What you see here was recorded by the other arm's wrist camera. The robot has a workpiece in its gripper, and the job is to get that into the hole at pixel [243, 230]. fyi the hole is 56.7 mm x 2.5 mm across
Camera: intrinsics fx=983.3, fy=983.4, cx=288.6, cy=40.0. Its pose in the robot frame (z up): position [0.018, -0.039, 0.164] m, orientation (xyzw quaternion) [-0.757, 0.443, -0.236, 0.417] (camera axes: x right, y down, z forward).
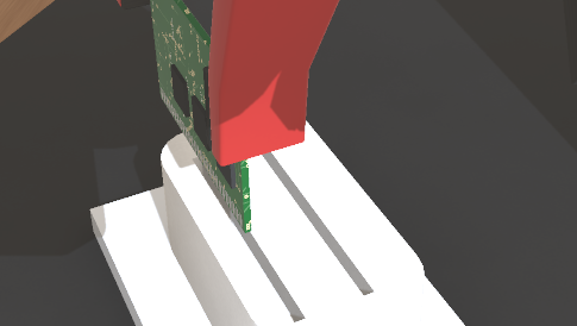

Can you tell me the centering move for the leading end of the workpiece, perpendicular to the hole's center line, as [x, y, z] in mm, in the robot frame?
[-11.7, -18.4, 0.0]

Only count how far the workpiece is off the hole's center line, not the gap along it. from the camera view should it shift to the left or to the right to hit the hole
to the right

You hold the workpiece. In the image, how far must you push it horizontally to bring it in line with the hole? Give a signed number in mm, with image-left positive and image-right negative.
-8.3 mm

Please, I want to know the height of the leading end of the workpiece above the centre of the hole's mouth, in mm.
4.8 mm

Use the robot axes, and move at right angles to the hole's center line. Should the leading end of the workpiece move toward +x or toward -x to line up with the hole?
-x

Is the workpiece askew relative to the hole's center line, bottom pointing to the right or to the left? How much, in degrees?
right, 0.4 degrees

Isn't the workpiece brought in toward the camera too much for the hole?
No

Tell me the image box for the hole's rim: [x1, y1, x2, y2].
[191, 155, 305, 322]

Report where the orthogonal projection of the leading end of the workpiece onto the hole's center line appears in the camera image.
[242, 214]

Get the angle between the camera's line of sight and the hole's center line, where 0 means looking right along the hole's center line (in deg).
46.5 degrees

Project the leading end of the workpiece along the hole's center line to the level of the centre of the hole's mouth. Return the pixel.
[203, 174]

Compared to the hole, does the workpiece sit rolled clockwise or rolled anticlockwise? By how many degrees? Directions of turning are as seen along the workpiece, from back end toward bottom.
clockwise, 0.8 degrees

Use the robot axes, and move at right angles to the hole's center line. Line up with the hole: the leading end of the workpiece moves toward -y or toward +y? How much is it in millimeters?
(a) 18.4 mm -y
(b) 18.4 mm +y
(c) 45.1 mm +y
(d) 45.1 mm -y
a

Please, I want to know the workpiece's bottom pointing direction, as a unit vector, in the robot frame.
[0.00, -0.01, -1.00]

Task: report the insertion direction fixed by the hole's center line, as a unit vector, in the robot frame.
[0.00, 0.00, -1.00]

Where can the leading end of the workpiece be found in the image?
[202, 158]

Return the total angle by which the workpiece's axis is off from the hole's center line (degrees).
0.7 degrees
